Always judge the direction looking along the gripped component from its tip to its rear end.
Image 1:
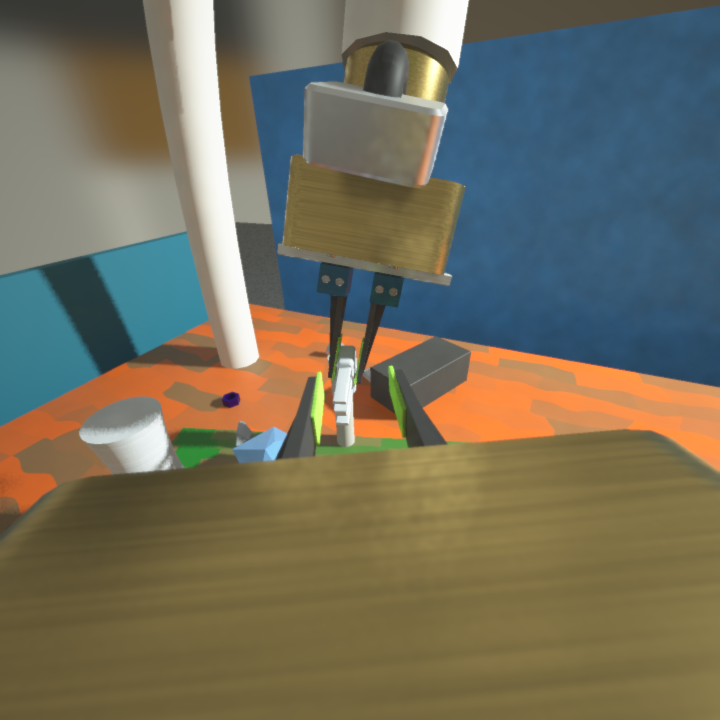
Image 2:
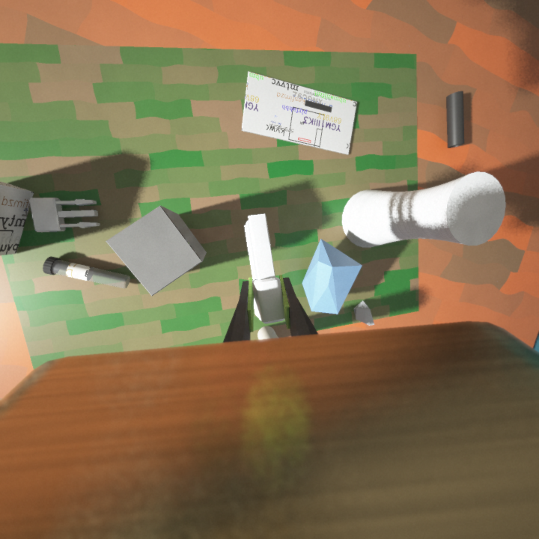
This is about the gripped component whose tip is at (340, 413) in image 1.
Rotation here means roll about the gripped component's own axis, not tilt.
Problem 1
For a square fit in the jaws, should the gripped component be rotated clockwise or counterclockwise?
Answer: Clockwise
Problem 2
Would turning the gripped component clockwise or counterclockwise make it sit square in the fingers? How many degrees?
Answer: Clockwise, 10°
